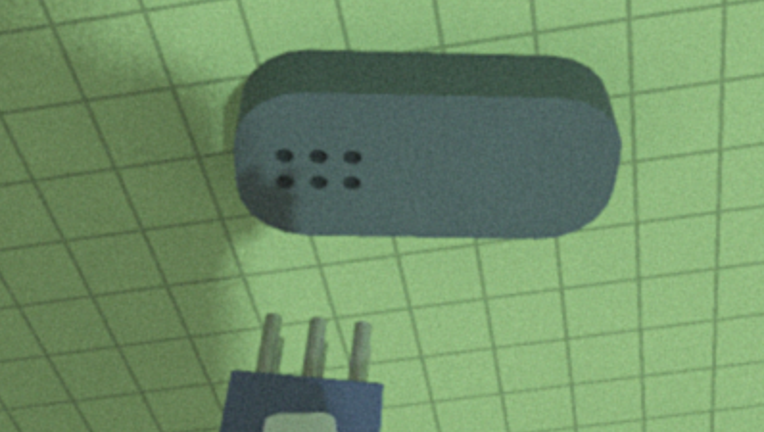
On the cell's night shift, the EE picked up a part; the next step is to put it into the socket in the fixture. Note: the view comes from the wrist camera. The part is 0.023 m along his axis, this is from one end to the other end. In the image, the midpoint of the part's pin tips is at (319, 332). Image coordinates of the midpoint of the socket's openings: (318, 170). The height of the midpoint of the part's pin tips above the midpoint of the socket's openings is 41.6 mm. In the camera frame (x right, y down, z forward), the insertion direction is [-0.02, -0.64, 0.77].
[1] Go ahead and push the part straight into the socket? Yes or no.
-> No. Swing the part's rear end 5° right and 13° towards the camera, pivoting on its tip. Shift the part 1.3 mm left and 10.9 mm away from the camera. Then push it straight in.
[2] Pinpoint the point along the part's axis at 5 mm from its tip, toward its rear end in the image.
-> (313, 371)
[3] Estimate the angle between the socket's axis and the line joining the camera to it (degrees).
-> 40°
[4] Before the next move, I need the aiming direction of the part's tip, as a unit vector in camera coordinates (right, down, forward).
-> [0.08, -0.78, 0.62]
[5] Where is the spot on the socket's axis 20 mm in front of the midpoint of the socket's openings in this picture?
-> (312, 265)
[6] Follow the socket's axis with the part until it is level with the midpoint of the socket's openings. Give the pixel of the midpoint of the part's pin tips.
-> (330, 113)
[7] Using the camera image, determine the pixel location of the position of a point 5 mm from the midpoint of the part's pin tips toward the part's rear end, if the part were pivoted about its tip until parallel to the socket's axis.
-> (317, 366)
